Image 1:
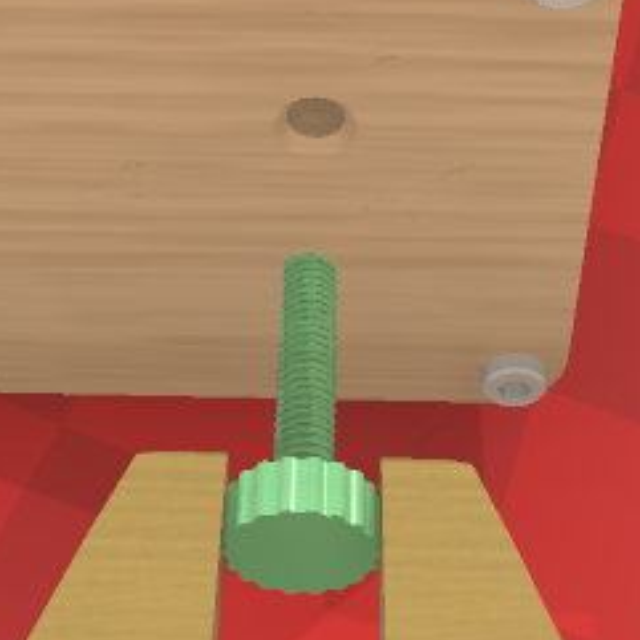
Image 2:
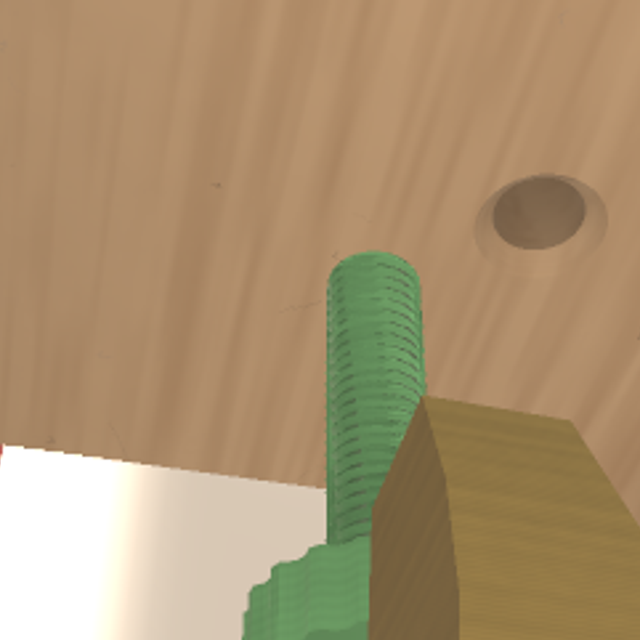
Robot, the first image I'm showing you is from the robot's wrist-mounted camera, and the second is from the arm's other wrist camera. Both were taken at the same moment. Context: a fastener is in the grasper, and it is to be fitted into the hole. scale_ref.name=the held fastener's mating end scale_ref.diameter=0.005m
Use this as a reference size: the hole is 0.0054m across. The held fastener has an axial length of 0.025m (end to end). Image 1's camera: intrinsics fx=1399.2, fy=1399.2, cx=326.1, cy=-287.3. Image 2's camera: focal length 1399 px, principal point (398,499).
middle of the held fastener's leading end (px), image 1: (310,268)
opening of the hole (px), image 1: (315,127)
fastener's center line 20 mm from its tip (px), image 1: (303,488)
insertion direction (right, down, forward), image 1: [0.02, -0.53, 0.85]
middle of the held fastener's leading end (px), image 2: (373,283)
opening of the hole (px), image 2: (540,227)
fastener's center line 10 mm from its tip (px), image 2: (377,427)
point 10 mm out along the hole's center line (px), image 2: (558,353)
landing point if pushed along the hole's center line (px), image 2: (370,191)
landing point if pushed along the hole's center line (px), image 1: (312,201)
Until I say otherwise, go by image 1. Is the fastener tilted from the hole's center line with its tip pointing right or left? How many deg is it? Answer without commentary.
0 degrees
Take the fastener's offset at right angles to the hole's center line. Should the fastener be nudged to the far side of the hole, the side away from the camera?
No
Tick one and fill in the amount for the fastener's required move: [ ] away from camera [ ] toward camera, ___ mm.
Toward camera, 10.2 mm
